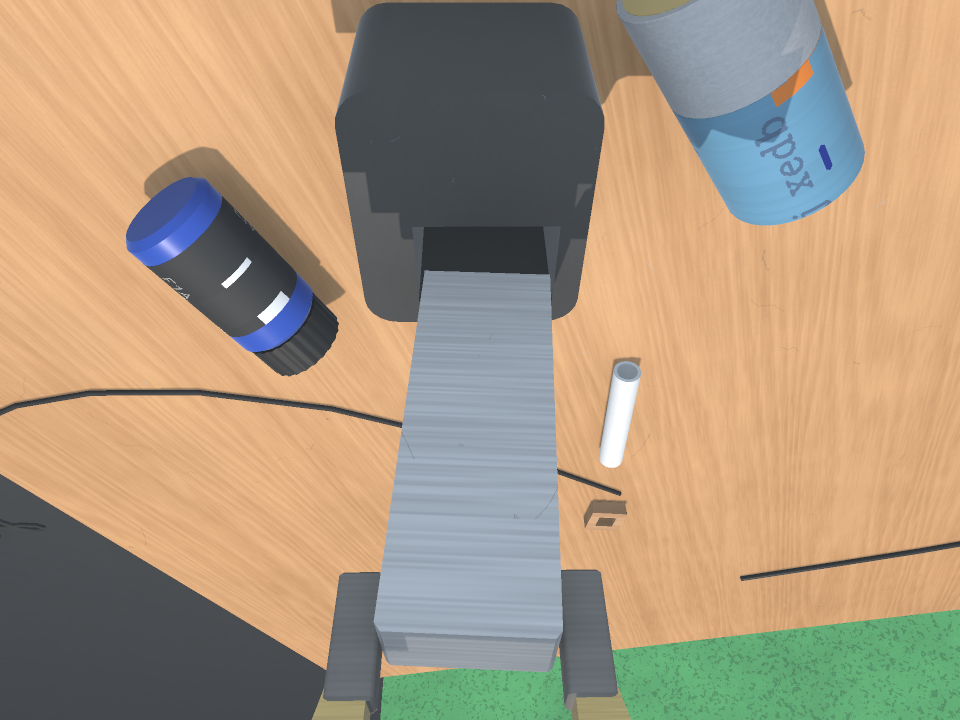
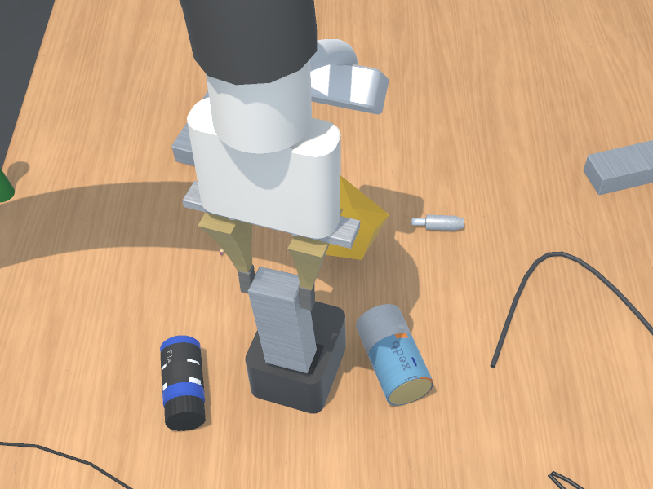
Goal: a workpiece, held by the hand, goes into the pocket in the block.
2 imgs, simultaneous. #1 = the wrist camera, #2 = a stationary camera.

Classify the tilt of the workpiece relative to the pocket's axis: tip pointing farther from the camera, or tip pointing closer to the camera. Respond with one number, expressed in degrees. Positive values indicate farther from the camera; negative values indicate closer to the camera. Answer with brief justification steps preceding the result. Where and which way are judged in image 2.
If it were straight, the workpiece would be seen about 31° from end-on
It's seen about 32° from end-on
Its tail end leans 32 - 31 = 1° farther from the camera, so its tip points closer to the camera
So: -1
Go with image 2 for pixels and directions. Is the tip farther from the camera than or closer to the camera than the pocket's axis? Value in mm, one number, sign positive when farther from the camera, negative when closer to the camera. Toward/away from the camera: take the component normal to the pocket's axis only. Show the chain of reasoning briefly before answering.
Image 2: tip at x=291, y=356, pocket at x=294, y=353
Image 1: tip at x=486, y=298, pocket at x=486, y=265
Let g be the gap along the axis, d the offset away from image 2's camera, and s the offset to the right in image 2
s ≈ -2.3 mm
In image 2 it looks -2.1 mm out along the axis: 0.52 g + 0.86 d = -2.1
In image 1 it looks 7.7 mm out along the axis: 0.66 g - 0.69 d - 0.29 s = 7.7
Solving: g = 5.0 mm, d = -5.4 mm
So: -5.4
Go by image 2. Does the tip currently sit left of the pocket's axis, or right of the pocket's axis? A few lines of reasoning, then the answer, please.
Tip at x=291, y=356, pocket at x=294, y=353
Gap along the axis ≈ 5.0 mm
Pushed straight in, it lands at x=291, y=360
Its miss has a component of 3.6 px left
Scale that way ≈ 1.55 px/mm
Offset = 3.6 / 1.55 = 2.3 mm
So: Left
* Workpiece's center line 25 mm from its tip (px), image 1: x=482, y=381
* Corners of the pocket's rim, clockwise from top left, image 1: x=412, y=226, x=560, y=226, x=552, y=300, x=418, y=301
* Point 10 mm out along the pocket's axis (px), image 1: x=486, y=295
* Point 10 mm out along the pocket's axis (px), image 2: x=293, y=345
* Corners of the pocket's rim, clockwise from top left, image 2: x=277, y=332, x=324, y=345, x=312, y=374, x=264, y=361
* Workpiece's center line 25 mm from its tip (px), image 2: x=287, y=335
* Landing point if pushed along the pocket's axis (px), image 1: x=486, y=284
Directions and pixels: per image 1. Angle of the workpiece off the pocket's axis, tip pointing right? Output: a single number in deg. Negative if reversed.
3
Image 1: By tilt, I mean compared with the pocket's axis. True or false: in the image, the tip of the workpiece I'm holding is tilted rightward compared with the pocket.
True
